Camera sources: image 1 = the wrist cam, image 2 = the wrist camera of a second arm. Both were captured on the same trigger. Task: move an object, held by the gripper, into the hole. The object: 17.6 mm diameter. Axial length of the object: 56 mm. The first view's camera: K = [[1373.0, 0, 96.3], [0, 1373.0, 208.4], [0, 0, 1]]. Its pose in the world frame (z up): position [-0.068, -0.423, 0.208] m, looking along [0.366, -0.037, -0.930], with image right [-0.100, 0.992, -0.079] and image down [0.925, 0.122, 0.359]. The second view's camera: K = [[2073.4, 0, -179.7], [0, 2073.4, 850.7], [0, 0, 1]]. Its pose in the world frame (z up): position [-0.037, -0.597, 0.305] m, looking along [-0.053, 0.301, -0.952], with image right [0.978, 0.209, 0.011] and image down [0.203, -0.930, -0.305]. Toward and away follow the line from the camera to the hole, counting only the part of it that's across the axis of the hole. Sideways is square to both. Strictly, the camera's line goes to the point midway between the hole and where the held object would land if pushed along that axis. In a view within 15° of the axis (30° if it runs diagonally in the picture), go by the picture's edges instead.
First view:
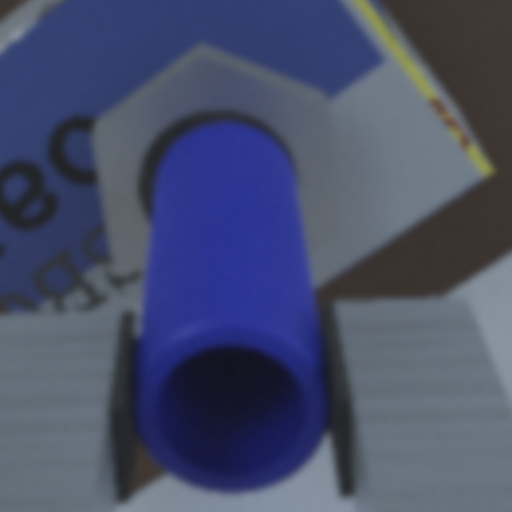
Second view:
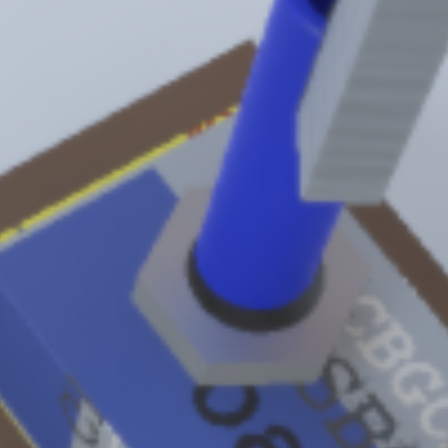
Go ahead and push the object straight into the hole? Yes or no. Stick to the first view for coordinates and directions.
Yes. It's lined up and straight, so guide it straight in.

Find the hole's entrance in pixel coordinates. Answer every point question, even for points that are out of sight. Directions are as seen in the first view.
[217, 186]

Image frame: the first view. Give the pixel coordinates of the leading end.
[225, 189]

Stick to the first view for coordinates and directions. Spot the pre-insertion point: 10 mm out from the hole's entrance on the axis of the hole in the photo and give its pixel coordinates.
[217, 214]

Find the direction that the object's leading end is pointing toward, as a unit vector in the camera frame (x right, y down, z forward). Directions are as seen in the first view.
[0.08, -0.36, 0.93]

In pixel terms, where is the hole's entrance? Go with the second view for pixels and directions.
[255, 272]

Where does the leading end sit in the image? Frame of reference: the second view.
[256, 256]

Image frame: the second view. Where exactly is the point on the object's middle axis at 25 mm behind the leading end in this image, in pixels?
[295, 148]

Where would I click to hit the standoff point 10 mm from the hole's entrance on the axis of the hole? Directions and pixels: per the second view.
[270, 231]

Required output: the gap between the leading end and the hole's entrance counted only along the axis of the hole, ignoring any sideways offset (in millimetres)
2 mm

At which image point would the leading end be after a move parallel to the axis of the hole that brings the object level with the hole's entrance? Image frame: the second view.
[252, 266]

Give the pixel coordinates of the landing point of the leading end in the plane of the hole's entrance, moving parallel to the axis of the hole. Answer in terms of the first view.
[225, 182]
